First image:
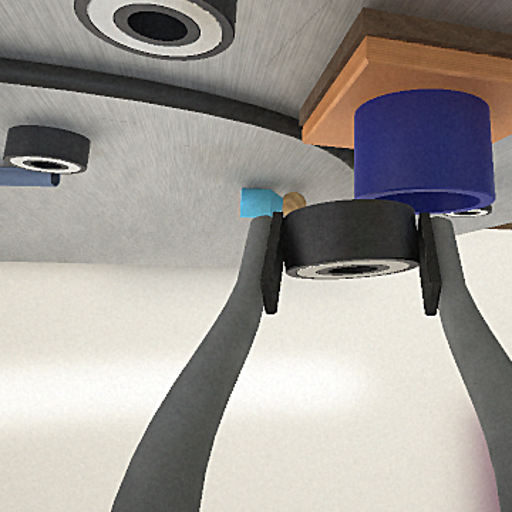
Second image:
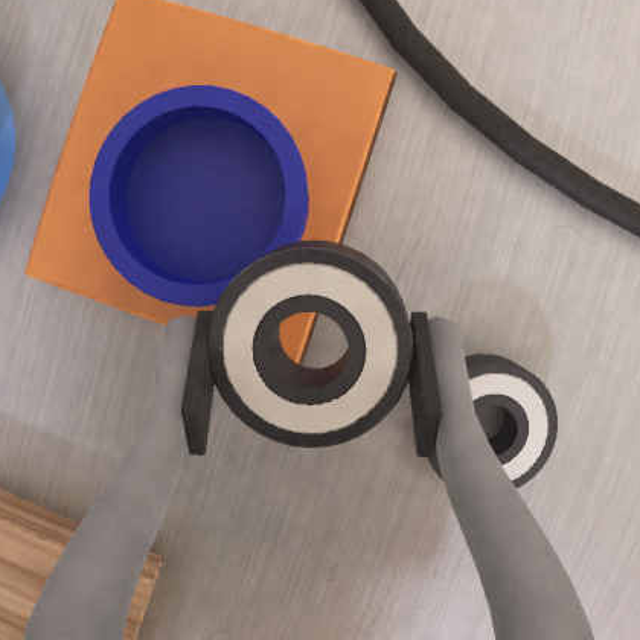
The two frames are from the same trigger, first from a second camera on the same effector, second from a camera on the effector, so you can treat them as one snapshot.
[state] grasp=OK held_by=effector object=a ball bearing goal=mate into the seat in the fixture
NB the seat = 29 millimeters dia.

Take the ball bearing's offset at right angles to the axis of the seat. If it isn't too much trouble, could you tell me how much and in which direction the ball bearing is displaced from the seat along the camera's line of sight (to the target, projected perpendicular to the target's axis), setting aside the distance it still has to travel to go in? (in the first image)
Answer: 23 mm toward the camera
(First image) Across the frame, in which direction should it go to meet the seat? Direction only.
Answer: right
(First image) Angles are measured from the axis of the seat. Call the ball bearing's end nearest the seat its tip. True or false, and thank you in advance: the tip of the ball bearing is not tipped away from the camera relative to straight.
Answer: False
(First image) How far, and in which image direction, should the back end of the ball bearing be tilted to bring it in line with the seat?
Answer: 5° to the left
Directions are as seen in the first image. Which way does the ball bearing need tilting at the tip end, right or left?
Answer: Right
